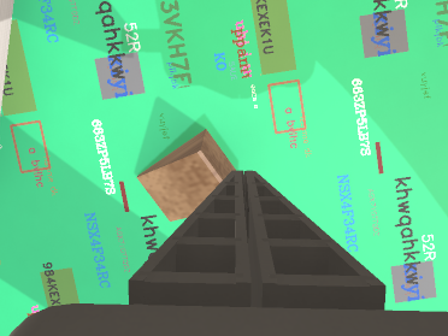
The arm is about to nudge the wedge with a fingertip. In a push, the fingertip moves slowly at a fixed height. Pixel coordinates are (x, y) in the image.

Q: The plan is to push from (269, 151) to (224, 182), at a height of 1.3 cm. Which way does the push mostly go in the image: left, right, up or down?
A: left

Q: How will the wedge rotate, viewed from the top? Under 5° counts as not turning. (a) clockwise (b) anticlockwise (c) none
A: a
